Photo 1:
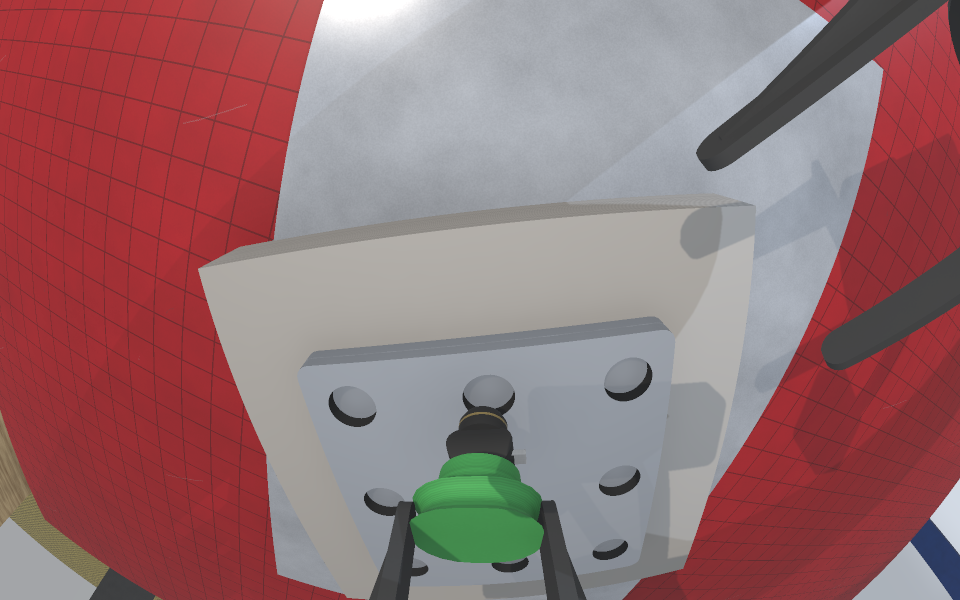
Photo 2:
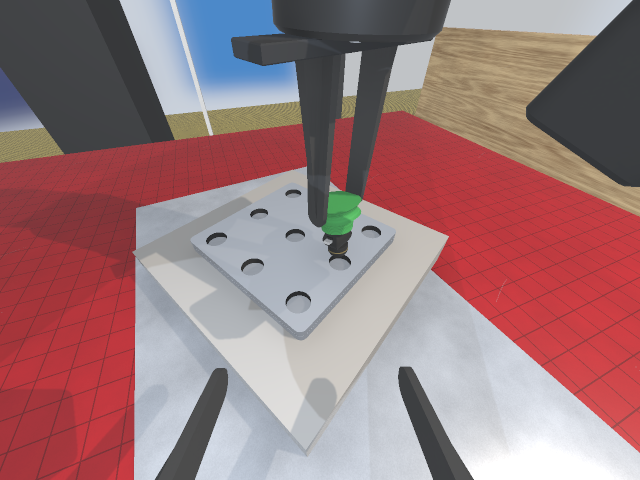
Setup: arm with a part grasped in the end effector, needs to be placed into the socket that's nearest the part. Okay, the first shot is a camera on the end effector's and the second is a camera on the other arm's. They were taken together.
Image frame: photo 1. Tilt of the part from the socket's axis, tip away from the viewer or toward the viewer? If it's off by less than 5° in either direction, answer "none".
Toward

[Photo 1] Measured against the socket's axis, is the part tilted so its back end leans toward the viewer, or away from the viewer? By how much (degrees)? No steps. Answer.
10° away

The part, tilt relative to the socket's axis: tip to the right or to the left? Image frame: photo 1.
Right

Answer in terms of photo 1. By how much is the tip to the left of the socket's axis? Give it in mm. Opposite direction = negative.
2.1

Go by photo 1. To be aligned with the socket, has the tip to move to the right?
Yes

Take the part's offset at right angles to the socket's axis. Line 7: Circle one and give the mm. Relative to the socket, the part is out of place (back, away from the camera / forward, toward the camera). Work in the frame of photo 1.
Back, away from the camera, 4.6 mm

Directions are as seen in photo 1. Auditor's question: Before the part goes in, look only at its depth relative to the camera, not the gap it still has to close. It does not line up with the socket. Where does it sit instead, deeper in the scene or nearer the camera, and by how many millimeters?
Deeper in the scene, 4.6 mm
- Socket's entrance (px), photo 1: x=488, y=397
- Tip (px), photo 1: x=483, y=419
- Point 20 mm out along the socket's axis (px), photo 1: x=489, y=430
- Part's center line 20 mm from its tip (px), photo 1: x=480, y=463
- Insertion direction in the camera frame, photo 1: [0.00, -0.35, 0.94]
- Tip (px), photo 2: x=338, y=251
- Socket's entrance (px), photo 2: x=339, y=261
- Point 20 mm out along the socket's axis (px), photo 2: x=341, y=245
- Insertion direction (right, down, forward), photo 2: [0.00, 0.72, 0.69]
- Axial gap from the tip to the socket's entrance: 7.6 mm
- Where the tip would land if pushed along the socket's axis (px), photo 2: x=337, y=257
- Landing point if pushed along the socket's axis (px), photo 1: x=483, y=407
